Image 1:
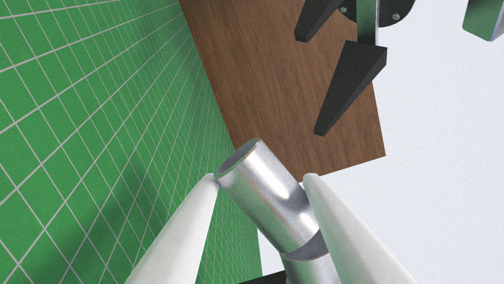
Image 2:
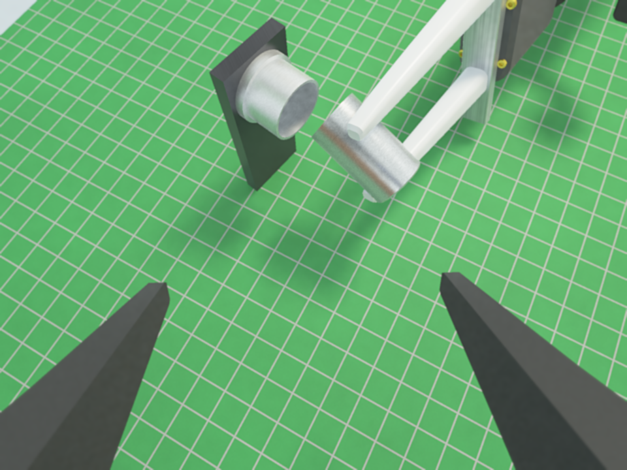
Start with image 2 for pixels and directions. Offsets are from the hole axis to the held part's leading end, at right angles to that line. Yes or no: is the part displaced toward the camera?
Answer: No

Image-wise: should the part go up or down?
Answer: Down

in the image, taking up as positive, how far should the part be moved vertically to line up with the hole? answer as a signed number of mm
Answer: -7 mm

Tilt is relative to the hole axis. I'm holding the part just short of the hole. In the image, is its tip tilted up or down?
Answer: Up

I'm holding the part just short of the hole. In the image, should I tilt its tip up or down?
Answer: Down

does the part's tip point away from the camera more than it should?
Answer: no

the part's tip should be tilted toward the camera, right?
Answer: no
